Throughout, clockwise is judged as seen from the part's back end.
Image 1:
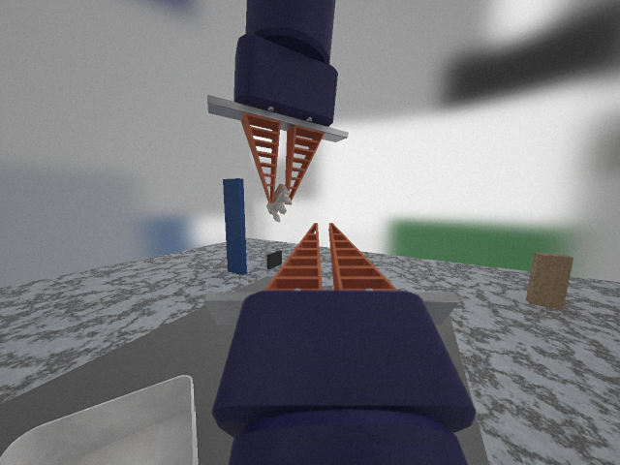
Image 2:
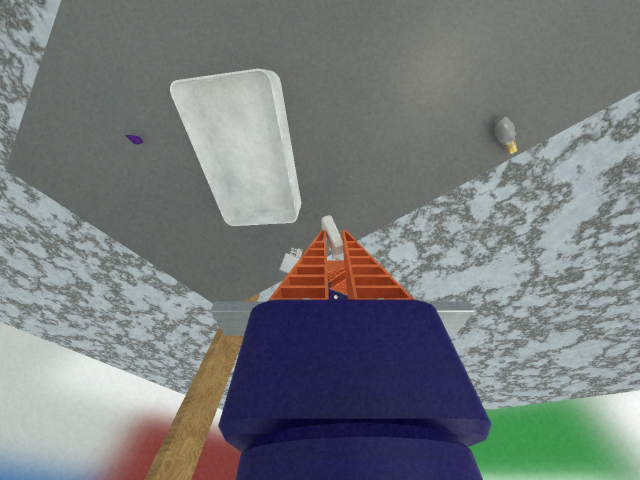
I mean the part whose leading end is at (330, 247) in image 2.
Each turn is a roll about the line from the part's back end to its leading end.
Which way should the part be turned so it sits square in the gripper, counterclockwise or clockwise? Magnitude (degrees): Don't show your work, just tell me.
clockwise, 20 degrees
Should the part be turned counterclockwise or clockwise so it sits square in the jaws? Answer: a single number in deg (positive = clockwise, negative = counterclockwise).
20
